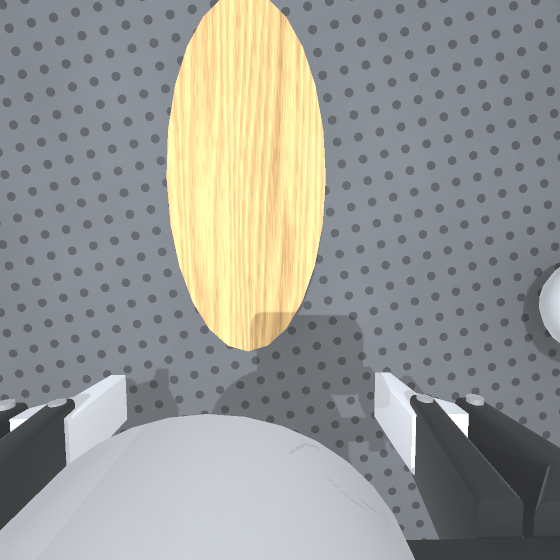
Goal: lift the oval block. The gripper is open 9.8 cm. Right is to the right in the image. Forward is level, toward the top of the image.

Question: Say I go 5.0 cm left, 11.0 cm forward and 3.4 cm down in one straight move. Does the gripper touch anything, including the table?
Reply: Yes
